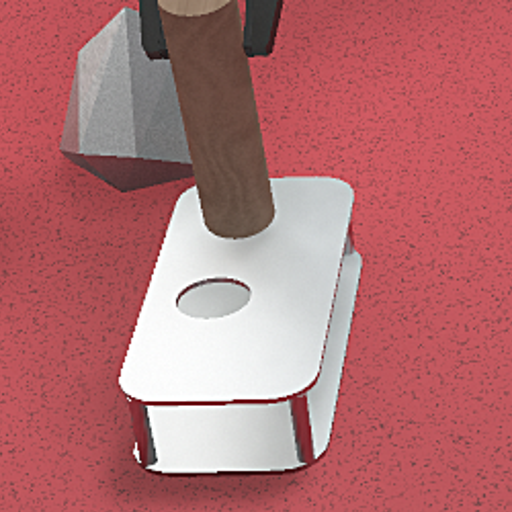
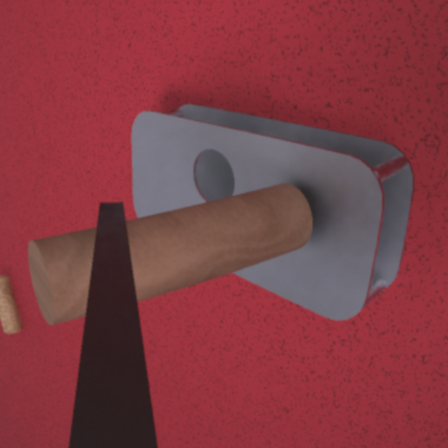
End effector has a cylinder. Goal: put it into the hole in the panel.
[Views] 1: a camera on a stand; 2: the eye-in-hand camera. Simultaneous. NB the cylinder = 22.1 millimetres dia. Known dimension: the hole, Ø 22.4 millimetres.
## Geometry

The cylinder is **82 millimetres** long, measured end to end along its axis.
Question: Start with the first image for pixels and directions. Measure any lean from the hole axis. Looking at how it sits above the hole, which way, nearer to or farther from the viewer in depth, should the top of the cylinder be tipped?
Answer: Away from the viewer
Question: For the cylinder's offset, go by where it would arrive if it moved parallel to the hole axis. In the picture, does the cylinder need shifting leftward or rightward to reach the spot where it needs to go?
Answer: It needs shifting leftward.
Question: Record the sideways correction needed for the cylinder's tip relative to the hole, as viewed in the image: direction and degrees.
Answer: Left, 2°
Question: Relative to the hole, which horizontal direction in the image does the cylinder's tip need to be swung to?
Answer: Left
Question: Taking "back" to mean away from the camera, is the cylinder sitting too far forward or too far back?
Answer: too far back
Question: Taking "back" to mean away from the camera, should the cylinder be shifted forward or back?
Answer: forward
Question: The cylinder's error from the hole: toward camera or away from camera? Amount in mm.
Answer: Away from camera, 37.8 mm.
